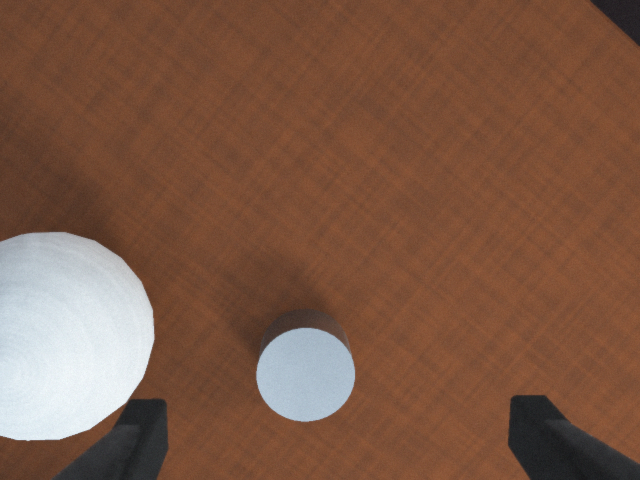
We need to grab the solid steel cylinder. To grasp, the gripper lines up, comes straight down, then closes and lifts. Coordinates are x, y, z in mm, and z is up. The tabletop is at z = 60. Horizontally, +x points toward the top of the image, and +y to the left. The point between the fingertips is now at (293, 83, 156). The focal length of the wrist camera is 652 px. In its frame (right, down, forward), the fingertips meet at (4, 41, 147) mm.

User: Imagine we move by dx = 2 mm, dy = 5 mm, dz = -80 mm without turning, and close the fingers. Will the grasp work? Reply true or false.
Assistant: false

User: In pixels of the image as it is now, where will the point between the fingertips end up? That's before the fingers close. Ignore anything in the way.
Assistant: (310, 314)

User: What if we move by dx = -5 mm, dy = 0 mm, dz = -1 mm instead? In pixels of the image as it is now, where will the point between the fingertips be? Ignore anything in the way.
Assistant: (339, 443)

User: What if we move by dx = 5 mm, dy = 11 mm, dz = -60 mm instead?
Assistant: (291, 323)

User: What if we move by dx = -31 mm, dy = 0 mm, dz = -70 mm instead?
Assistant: (325, 417)

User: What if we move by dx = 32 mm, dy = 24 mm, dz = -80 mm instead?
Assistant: (252, 227)

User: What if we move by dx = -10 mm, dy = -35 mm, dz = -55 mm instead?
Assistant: (439, 371)

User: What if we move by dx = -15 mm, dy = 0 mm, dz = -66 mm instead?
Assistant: (326, 373)
